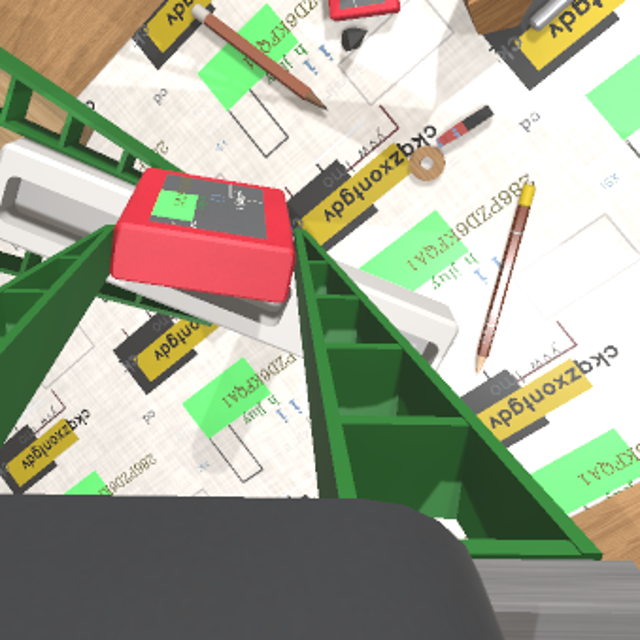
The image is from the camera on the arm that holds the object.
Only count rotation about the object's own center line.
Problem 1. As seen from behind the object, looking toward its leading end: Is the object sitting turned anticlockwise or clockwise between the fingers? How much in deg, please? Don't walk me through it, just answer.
Clockwise, 9°
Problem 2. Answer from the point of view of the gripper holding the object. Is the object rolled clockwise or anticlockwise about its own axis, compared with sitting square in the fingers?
Clockwise
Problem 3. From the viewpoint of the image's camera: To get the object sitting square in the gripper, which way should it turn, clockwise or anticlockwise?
Anticlockwise
